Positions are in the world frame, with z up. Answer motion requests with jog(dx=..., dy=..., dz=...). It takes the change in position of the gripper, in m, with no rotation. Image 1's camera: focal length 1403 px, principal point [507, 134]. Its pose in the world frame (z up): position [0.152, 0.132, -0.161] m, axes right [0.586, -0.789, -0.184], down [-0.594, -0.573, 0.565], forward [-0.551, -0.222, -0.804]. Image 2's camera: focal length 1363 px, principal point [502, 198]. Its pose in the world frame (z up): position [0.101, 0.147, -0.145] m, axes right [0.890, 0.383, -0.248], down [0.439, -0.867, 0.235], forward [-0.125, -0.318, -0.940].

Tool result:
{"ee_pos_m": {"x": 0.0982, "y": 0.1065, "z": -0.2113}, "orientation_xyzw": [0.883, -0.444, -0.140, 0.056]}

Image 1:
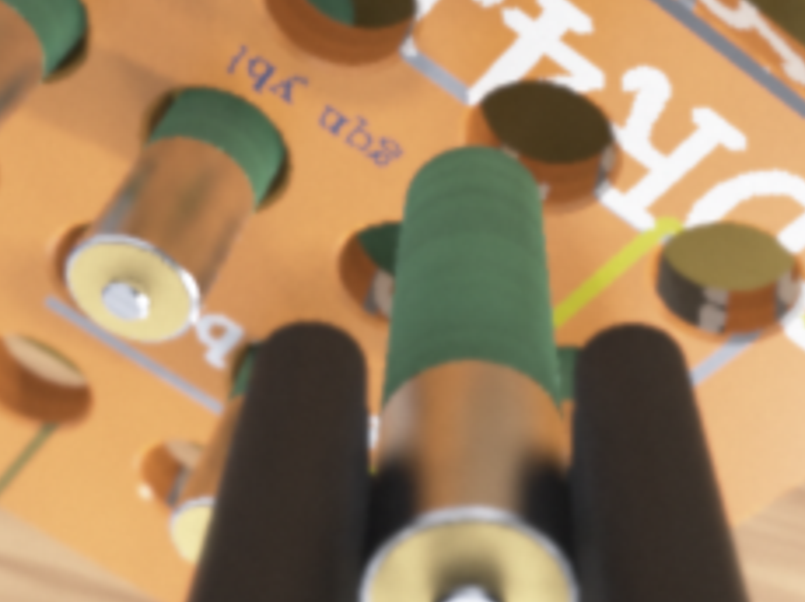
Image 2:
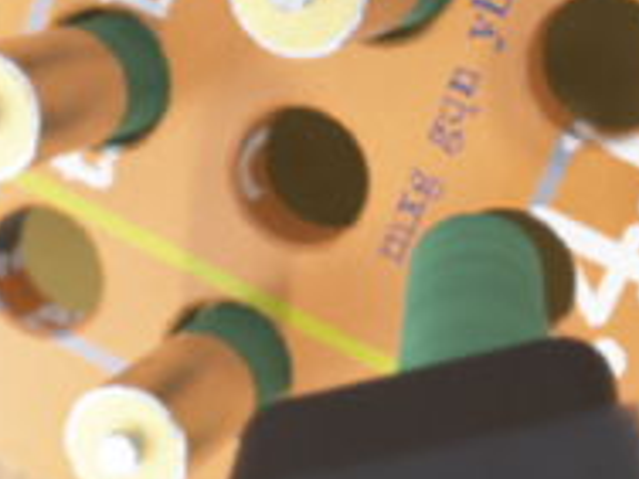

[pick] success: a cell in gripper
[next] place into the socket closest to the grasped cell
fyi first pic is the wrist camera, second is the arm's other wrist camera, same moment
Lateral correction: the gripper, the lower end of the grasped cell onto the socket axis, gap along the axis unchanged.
jog(dx=0.0015, dy=-0.0033, dz=0.0000)
